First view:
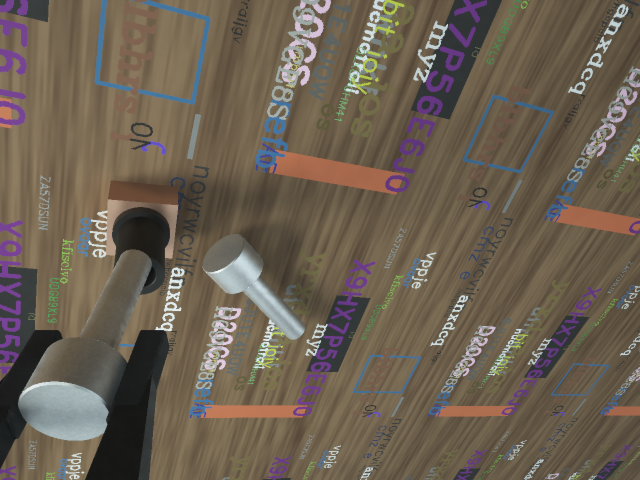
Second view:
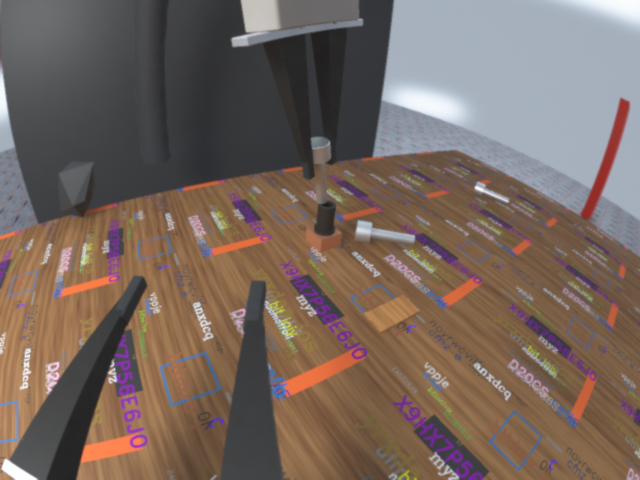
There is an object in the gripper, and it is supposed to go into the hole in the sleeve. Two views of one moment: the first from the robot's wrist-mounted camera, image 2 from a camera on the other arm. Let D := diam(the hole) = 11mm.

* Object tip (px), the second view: (322, 200)
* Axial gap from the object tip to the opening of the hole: 1.4 mm
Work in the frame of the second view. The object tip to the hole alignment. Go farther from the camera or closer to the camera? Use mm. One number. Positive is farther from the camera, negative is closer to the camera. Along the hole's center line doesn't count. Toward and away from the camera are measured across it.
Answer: -4.2
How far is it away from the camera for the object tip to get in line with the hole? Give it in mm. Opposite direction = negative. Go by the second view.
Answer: -4.2
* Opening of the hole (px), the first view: (139, 275)
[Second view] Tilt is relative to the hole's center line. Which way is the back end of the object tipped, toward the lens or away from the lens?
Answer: Toward the lens
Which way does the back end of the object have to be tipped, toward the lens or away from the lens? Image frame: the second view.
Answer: Away from the lens
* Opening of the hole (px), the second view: (327, 204)
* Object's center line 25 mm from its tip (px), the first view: (112, 311)
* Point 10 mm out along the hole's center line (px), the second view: (328, 195)
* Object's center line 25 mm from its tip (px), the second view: (320, 178)
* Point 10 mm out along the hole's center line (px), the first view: (138, 293)
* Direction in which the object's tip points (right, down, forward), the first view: [-0.02, -0.56, 0.83]
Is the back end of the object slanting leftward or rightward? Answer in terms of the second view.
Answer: It slants leftward.
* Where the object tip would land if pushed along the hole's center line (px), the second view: (321, 201)
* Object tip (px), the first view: (135, 262)
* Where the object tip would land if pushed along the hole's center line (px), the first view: (135, 260)
